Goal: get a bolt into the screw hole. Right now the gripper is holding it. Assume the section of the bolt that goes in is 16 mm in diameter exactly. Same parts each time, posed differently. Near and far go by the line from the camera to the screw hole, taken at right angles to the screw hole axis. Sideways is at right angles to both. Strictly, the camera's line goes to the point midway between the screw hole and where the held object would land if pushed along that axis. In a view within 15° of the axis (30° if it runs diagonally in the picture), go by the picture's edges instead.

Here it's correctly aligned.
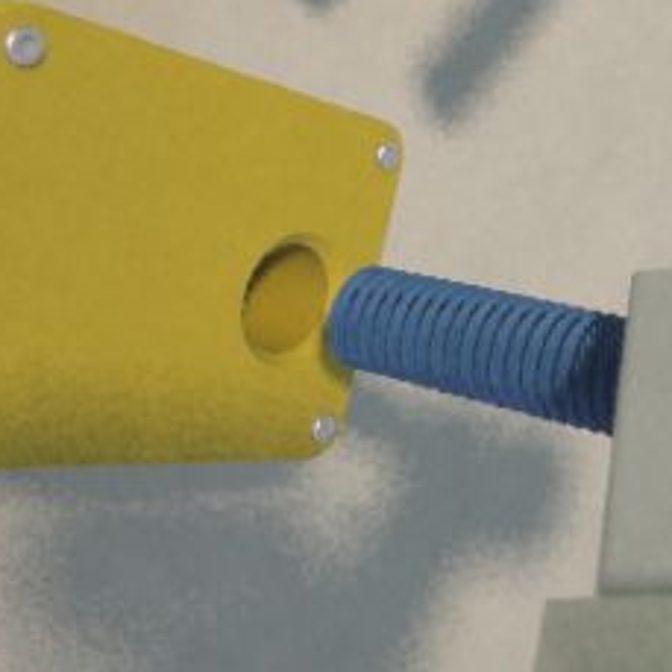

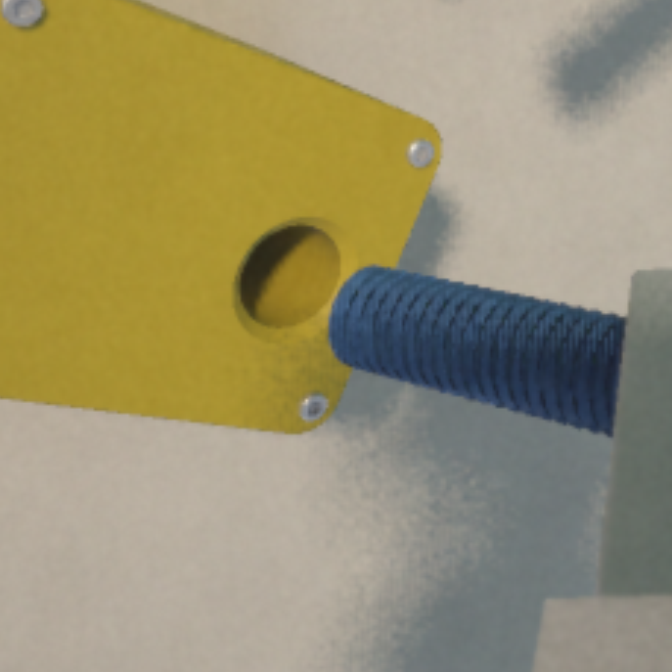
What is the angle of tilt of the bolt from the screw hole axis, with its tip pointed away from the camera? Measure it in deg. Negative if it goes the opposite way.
-7.9
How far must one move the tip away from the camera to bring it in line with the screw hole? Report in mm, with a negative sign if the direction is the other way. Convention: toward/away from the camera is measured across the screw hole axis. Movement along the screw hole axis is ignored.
-1
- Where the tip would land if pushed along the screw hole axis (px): x=308, y=279

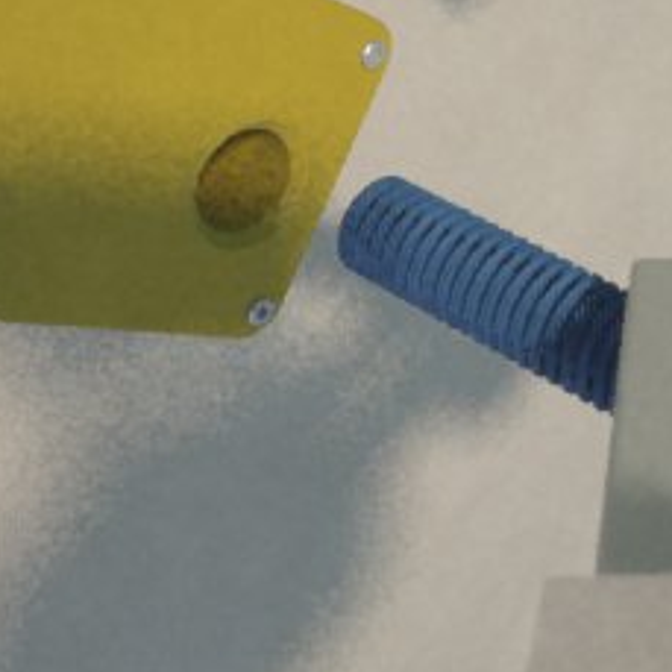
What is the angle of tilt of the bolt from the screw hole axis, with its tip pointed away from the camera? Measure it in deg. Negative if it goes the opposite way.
-1.2
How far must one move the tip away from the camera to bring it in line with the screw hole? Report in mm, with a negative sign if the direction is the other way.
-4
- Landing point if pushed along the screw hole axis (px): x=280, y=172

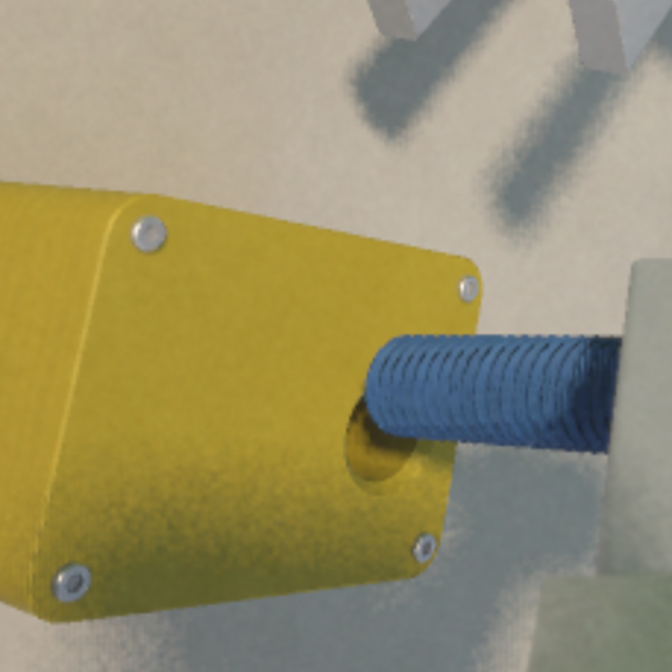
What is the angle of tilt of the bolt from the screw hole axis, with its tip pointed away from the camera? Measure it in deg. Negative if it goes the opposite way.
7.4
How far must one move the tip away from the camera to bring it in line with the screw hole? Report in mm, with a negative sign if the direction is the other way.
13
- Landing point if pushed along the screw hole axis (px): x=349, y=375

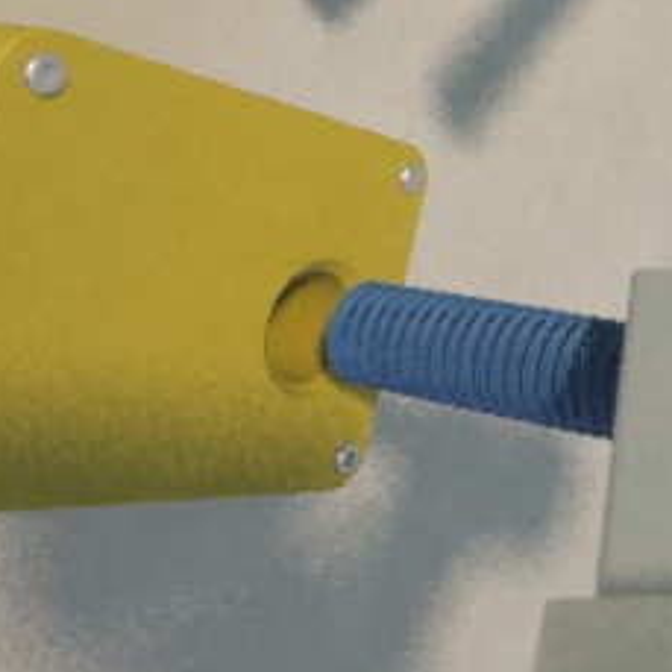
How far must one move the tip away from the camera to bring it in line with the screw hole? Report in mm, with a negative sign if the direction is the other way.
-2
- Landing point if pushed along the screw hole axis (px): x=328, y=323
